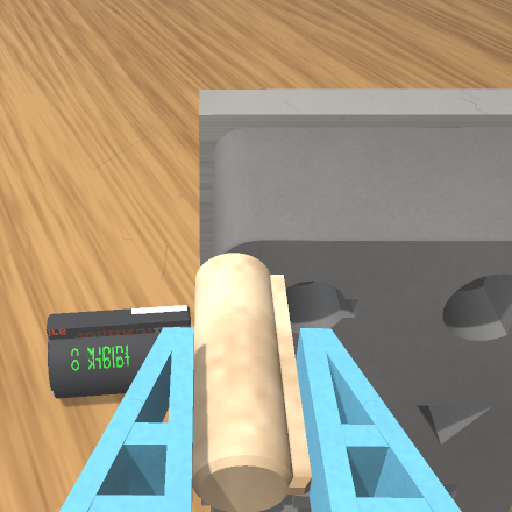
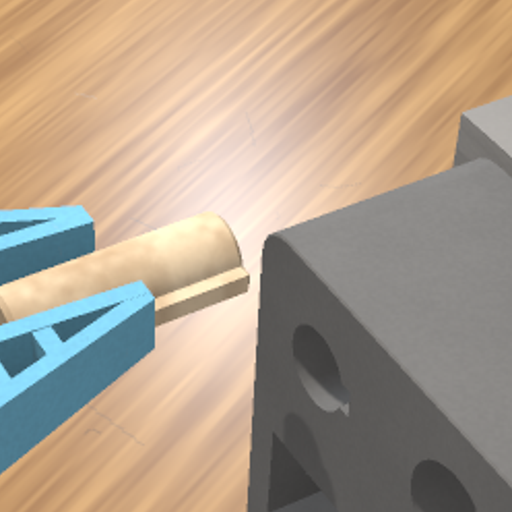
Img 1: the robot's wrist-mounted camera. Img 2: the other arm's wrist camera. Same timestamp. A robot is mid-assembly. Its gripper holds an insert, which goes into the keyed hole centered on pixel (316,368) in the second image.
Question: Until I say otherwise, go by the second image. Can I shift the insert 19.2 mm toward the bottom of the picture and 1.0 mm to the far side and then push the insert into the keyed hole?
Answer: Yes. It's already straight, so go ahead.
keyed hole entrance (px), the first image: (308, 308)
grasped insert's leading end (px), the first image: (232, 277)
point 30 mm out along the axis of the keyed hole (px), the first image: (338, 474)
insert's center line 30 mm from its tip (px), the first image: (242, 466)
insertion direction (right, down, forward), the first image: [0.01, -0.59, 0.81]
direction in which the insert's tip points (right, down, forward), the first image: [0.01, -0.60, 0.80]
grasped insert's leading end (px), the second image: (224, 249)
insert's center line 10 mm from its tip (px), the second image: (158, 273)
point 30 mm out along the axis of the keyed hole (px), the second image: (121, 445)
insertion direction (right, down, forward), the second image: [0.88, -0.36, 0.31]
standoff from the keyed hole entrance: 7.2 mm
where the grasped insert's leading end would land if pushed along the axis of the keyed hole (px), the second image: (270, 232)
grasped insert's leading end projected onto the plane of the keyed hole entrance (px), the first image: (231, 246)
